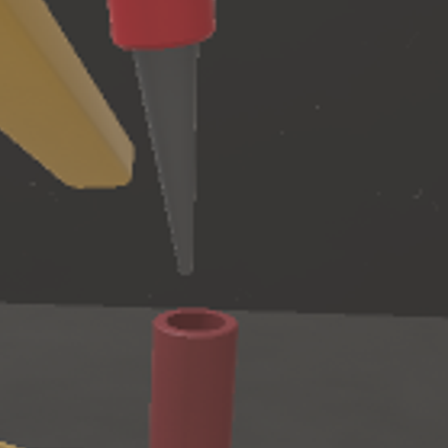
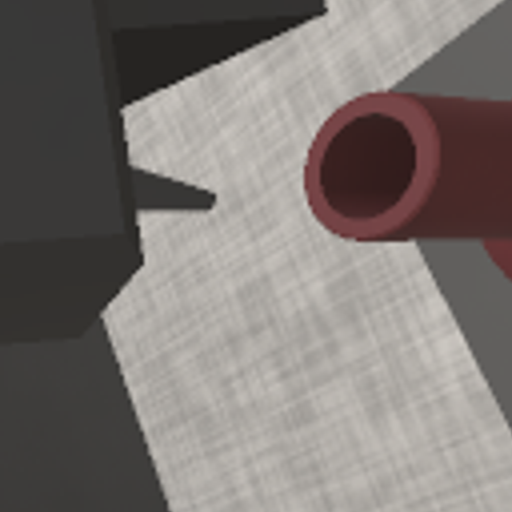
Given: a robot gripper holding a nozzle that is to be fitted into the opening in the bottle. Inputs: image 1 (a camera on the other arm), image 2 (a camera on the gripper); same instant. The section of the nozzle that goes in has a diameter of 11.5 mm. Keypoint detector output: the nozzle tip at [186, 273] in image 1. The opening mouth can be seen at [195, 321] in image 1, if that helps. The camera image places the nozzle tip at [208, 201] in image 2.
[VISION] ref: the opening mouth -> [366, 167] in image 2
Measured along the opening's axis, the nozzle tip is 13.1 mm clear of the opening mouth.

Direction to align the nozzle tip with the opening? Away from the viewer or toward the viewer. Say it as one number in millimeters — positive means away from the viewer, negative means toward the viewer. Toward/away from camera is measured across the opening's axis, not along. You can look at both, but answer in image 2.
-10.7
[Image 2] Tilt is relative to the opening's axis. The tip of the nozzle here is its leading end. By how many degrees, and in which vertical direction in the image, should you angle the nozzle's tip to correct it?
5° up
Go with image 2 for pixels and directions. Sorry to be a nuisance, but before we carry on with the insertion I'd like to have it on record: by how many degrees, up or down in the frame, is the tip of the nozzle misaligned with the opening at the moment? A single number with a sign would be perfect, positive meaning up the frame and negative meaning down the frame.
-5°
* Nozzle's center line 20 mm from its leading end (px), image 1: [176, 166]
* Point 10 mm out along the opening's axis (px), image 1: [198, 272]
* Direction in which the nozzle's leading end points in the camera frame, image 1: [0.11, 0.87, 0.48]
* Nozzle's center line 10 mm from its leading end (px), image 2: [144, 191]
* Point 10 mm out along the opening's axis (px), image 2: [309, 165]
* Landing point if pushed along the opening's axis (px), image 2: [281, 202]
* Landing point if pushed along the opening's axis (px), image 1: [183, 340]
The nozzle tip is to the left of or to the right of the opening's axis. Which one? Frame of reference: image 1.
Left
